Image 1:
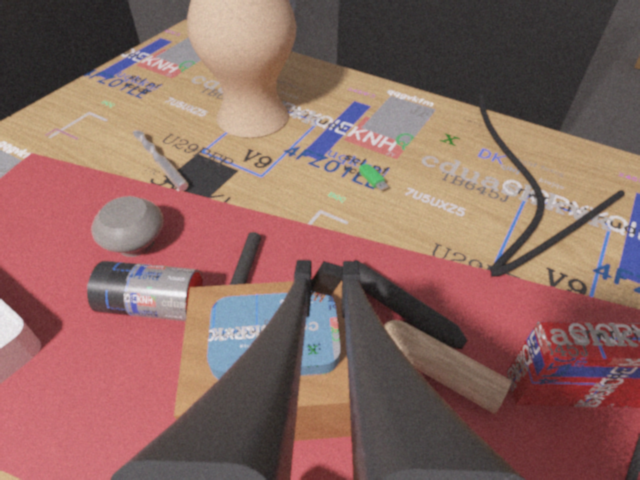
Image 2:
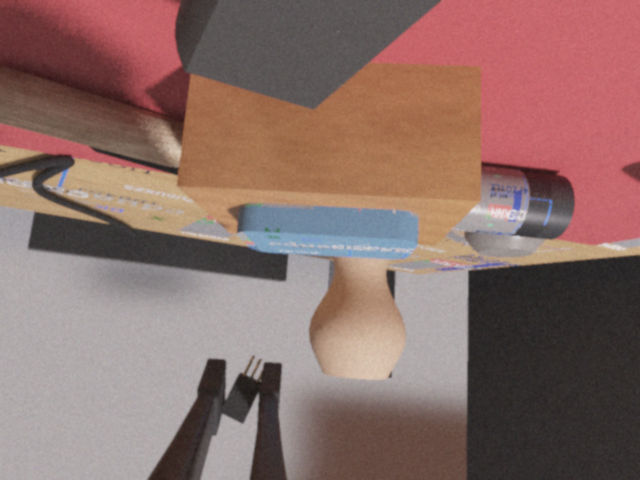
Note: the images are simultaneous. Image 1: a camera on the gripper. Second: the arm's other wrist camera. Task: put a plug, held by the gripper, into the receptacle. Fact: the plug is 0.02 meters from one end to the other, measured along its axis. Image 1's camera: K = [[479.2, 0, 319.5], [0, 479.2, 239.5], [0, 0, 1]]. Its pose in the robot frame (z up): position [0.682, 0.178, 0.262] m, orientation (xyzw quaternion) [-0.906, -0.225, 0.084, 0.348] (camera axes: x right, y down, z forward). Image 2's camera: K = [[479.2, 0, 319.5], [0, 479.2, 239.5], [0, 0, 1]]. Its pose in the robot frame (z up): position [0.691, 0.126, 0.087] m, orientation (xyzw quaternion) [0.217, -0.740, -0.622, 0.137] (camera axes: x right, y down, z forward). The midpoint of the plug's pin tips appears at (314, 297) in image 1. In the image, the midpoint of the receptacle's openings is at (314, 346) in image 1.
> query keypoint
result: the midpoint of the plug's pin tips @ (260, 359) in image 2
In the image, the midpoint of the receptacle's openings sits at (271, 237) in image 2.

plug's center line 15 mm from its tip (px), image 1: (328, 276)
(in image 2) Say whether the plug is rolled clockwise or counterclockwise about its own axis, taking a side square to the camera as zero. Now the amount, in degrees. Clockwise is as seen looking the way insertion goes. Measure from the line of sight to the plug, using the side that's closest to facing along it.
2° counterclockwise
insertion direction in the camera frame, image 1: [0.00, 0.67, 0.74]
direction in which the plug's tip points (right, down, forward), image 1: [-0.37, 0.63, 0.68]
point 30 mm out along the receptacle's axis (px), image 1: (314, 312)
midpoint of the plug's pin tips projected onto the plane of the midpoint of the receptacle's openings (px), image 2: (271, 237)
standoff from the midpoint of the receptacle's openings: 42.1 mm
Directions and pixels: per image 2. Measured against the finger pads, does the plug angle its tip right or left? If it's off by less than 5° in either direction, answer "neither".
right
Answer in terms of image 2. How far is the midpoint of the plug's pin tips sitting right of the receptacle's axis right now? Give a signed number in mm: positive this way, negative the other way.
-0.2
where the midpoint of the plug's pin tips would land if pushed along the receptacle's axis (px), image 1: (314, 347)
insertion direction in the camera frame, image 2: [0.07, -0.98, 0.19]
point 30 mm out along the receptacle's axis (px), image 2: (264, 323)
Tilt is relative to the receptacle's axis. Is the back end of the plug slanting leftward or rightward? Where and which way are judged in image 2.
It slants leftward.
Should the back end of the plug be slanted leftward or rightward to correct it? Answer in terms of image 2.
It should be slanted rightward.
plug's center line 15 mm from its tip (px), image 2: (240, 401)
